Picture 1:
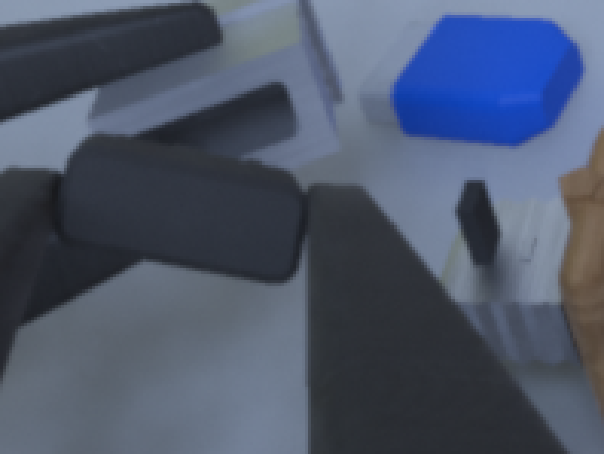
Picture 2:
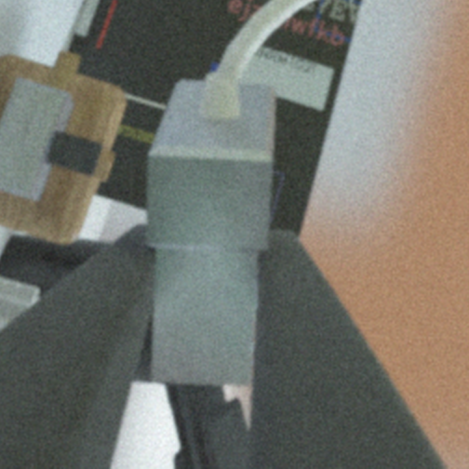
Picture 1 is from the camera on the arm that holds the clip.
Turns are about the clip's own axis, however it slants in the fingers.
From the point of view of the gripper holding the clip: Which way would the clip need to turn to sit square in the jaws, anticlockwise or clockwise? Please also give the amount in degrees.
7.7° anticlockwise
